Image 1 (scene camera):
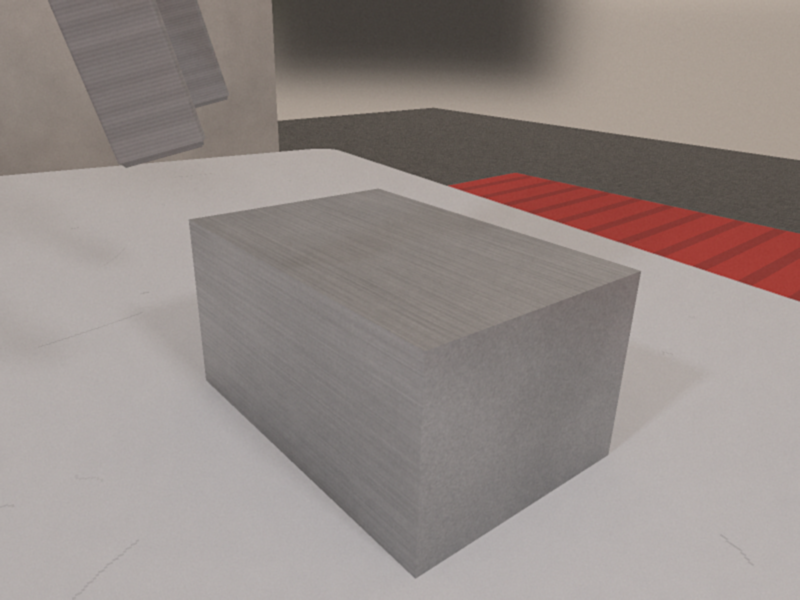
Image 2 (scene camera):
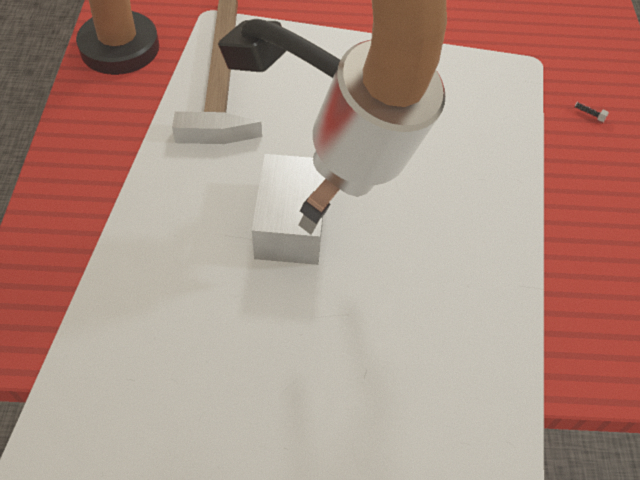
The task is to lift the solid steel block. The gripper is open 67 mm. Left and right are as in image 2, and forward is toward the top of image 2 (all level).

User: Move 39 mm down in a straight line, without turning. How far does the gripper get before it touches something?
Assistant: All the way
